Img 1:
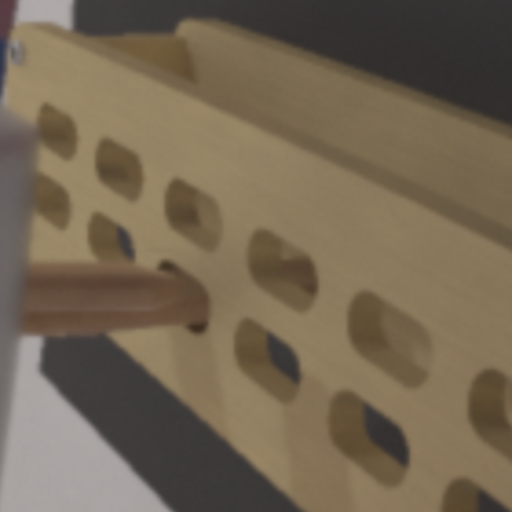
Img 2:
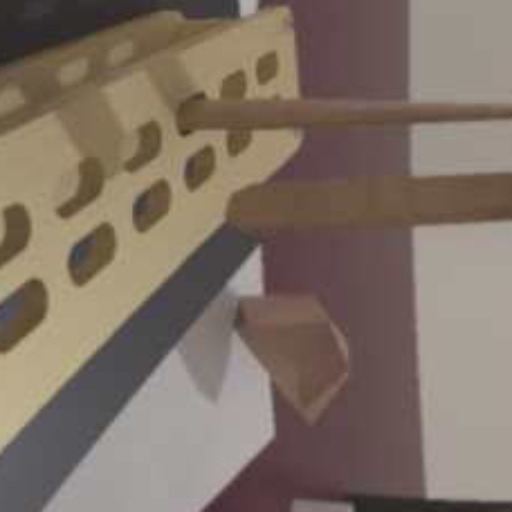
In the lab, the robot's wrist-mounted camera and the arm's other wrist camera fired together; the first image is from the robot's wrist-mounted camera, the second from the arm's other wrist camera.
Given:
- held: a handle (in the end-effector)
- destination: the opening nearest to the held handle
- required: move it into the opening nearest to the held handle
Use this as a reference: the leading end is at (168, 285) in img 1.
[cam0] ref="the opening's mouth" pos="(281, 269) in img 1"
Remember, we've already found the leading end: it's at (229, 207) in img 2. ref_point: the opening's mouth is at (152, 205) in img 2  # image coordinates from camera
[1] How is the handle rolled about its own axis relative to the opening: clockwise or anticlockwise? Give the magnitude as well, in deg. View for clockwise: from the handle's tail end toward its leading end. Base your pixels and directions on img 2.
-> anticlockwise, 12 deg
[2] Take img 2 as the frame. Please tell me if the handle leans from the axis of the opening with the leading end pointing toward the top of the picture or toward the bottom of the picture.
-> down
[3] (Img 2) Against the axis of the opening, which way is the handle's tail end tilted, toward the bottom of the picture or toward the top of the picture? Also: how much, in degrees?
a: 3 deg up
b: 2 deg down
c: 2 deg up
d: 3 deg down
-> a
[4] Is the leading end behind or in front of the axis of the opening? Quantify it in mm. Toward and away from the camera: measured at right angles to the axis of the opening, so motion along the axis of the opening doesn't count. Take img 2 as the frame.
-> in front, 0.6 mm
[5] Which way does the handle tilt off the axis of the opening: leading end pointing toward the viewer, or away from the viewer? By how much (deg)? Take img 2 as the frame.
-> toward, 9 deg
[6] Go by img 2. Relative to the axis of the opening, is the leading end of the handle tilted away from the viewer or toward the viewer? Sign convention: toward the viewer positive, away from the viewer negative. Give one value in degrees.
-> 9
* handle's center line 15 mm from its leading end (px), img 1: (50, 286)
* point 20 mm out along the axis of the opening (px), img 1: (145, 282)
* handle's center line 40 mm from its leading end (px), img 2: (443, 199)
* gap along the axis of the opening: 17.0 mm
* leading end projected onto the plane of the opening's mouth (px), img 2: (150, 204)
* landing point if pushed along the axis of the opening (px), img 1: (282, 274)
